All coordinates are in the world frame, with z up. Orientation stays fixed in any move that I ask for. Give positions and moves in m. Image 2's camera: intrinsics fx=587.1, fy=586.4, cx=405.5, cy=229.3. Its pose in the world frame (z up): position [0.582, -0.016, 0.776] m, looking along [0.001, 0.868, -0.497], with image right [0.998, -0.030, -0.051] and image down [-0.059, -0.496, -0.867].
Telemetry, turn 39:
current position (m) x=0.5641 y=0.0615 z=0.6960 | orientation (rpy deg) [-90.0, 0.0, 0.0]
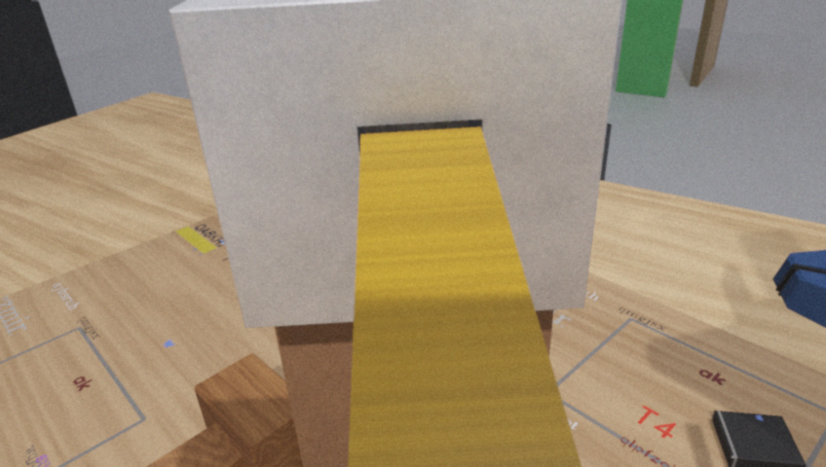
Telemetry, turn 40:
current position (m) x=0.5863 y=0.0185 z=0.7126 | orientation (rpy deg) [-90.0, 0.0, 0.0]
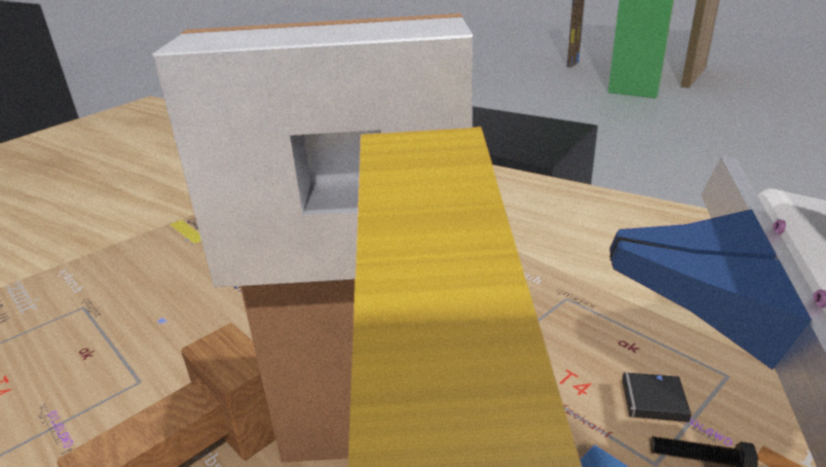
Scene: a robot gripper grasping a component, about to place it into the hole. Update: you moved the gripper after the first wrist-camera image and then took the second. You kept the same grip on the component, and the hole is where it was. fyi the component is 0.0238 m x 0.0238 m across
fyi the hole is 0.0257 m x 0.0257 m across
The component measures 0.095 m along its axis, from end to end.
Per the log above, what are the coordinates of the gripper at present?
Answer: x=0.5863 y=0.0185 z=0.7126

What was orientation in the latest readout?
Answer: [-90.0, 0.0, 0.0]

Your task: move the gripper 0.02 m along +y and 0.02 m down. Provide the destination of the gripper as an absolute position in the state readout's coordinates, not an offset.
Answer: x=0.5863 y=0.0385 z=0.6926
